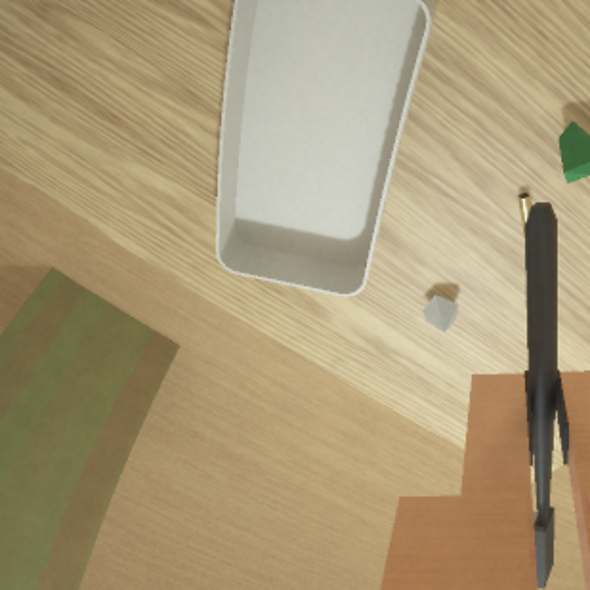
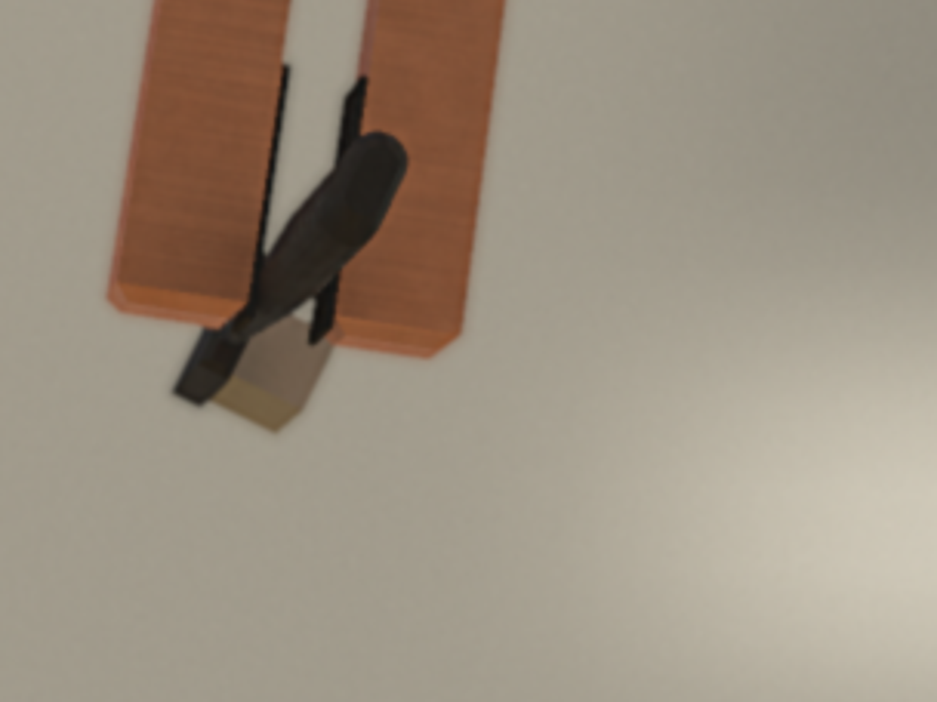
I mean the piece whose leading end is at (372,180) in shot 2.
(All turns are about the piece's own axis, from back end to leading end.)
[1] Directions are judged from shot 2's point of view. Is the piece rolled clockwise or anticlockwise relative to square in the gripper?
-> clockwise

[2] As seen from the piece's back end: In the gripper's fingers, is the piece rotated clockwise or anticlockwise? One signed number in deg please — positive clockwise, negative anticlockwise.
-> -18

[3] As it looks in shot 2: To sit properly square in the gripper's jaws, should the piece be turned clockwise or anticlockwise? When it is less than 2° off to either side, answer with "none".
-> anticlockwise
